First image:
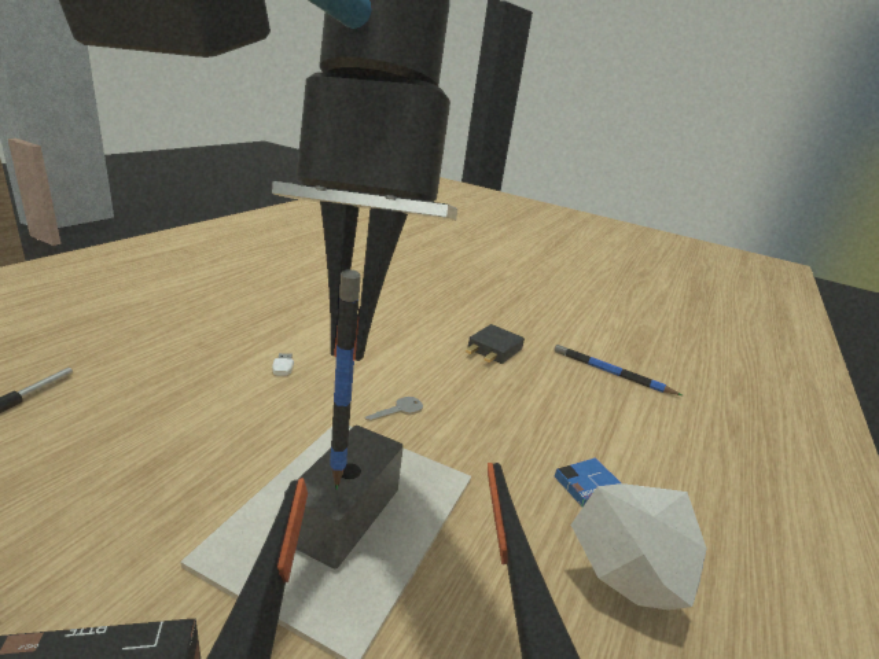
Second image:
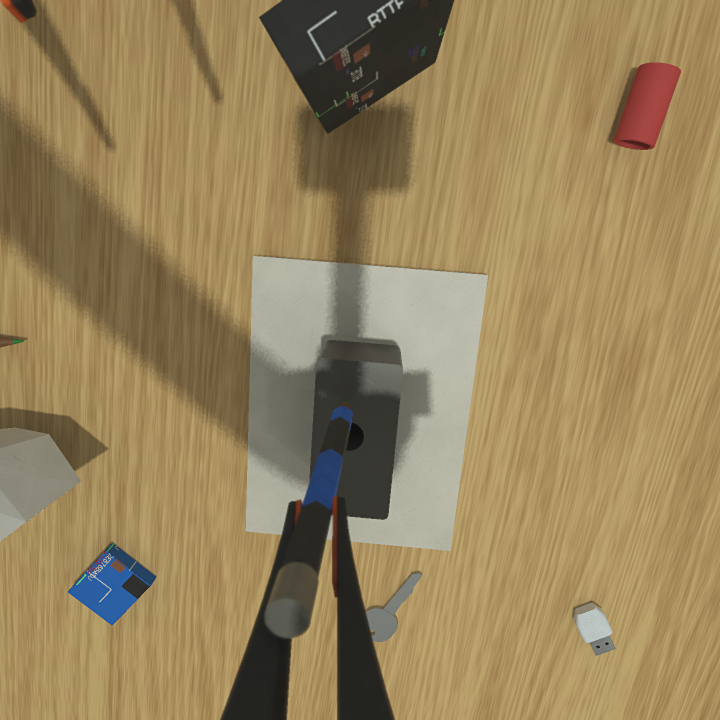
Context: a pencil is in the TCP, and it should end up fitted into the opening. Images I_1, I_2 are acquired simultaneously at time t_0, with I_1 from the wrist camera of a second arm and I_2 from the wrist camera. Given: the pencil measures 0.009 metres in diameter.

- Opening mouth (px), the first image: (349, 471)
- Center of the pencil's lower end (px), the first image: (336, 489)
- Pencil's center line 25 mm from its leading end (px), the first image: (338, 456)
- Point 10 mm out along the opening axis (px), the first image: (350, 458)
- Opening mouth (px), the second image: (348, 436)
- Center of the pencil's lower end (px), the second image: (346, 401)
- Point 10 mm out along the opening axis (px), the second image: (346, 445)
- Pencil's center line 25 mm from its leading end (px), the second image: (341, 421)
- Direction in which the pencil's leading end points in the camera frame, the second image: [0.06, -0.24, 0.97]
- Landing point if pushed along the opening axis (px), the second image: (346, 401)
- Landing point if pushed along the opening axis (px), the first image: (336, 489)
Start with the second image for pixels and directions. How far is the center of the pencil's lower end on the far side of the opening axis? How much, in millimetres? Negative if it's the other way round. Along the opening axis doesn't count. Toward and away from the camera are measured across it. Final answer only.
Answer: -16.2
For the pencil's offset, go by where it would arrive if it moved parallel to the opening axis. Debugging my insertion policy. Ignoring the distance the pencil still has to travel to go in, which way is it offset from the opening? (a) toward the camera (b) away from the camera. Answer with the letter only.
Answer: a
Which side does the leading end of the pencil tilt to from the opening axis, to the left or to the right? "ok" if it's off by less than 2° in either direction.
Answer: ok
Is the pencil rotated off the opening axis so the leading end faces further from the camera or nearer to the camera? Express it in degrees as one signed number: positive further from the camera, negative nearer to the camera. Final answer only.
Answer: 0.2
